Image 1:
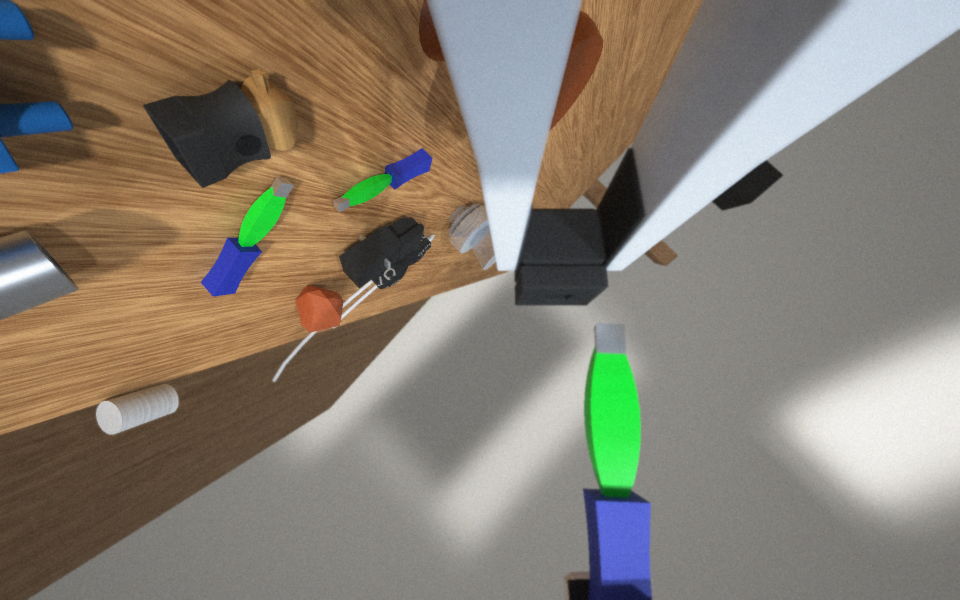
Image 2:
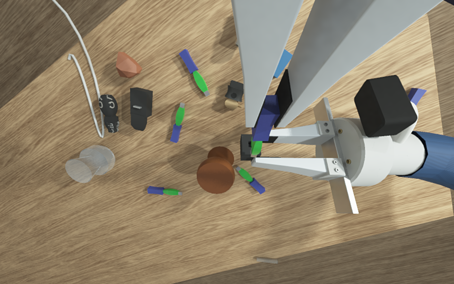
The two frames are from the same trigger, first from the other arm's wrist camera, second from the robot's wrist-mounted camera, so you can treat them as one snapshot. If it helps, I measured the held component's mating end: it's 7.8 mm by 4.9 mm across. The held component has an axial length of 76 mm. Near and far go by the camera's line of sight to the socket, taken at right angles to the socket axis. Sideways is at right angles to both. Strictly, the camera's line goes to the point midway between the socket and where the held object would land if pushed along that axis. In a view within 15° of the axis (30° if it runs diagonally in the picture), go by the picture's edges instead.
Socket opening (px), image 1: [557, 297]
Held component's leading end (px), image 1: [607, 325]
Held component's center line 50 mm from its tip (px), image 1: [616, 525]
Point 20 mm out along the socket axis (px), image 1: [561, 368]
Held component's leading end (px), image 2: [253, 153]
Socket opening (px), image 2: [250, 143]
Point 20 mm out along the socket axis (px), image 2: [253, 135]
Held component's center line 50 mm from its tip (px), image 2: [261, 128]
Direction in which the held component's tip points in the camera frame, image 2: [0.03, 0.41, 0.91]
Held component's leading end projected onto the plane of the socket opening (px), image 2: [252, 156]
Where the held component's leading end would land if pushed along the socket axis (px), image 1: [604, 297]
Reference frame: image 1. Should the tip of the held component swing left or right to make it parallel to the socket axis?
Left
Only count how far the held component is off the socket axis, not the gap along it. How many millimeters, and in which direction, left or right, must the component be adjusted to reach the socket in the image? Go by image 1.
12.9 mm, left
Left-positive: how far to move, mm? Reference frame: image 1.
12.9 mm
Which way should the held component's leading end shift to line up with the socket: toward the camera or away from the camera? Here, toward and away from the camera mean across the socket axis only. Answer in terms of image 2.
Away
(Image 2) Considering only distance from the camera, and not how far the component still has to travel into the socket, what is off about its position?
It is too close to the camera
